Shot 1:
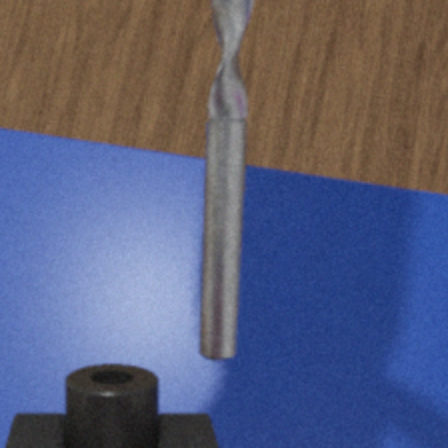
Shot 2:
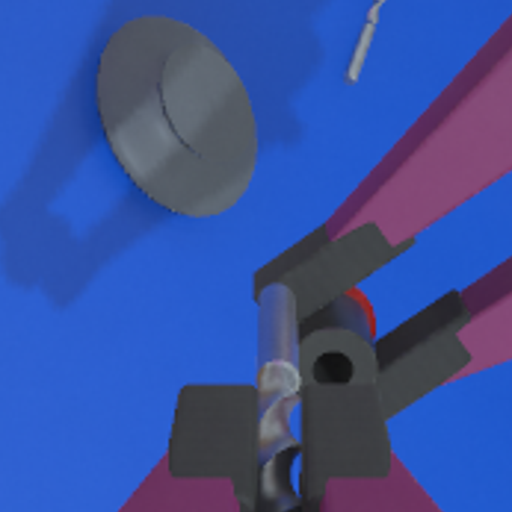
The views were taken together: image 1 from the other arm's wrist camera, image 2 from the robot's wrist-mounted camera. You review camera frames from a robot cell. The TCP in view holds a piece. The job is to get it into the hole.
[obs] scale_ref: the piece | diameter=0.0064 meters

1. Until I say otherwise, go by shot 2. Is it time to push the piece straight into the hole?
No. Move the piece 9.0 mm right and 15.4 mm away from the camera. Then guide it straight in.
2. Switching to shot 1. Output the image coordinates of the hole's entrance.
(111, 377)
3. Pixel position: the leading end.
(217, 356)
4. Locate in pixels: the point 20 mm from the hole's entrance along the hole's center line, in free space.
(111, 261)
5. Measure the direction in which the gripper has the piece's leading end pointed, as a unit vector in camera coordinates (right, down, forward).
[0.00, 0.94, 0.33]
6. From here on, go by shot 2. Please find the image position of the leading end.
(277, 300)
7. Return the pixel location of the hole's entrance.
(332, 370)
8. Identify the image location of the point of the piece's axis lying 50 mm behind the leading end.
(278, 414)
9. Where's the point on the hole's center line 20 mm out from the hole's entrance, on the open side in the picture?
(338, 414)
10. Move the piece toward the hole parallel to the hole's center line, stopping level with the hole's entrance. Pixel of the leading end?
(277, 293)
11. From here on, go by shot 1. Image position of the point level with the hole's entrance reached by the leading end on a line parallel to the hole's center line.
(216, 378)
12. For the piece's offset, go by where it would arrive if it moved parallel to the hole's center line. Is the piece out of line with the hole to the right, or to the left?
right
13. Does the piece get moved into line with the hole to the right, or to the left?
left
